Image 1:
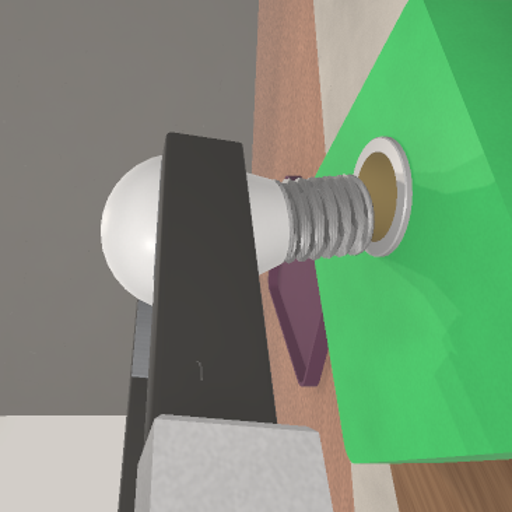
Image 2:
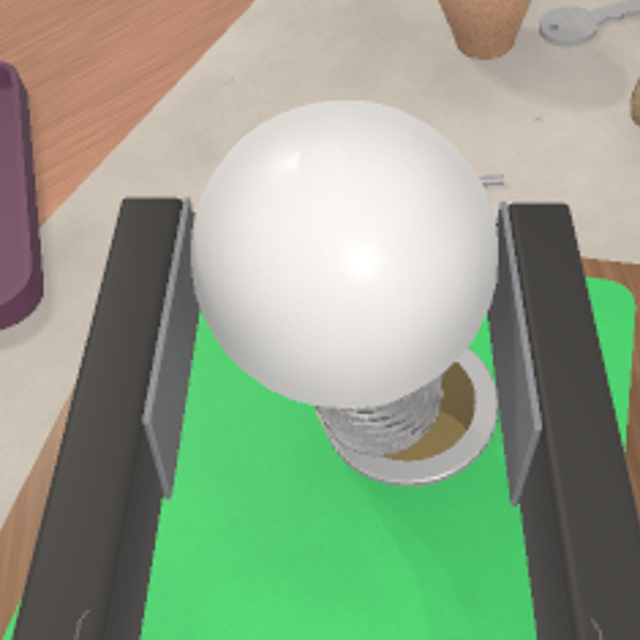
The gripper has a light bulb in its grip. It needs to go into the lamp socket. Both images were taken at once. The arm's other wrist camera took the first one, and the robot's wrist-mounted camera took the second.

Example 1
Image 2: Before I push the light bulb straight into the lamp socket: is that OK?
No. Swing the light bulb's rear end 7.9° away from the camera, pivoting on its leading end. Shift the light bulb 5.9 mm right and 1.3 mm away from the camera. Then push it straight in.
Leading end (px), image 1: (353, 214)
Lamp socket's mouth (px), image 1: (374, 196)
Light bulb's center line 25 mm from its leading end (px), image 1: (276, 221)
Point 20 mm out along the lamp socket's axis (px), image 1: (309, 196)
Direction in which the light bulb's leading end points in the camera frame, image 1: [0.99, -0.09, 0.13]
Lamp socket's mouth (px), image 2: (408, 400)
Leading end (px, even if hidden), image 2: (378, 397)
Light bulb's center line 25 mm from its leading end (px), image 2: (365, 341)
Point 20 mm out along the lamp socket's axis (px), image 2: (401, 345)
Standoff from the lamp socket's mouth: 5.1 mm
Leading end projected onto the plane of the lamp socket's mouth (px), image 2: (381, 410)
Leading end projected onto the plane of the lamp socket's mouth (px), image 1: (369, 214)
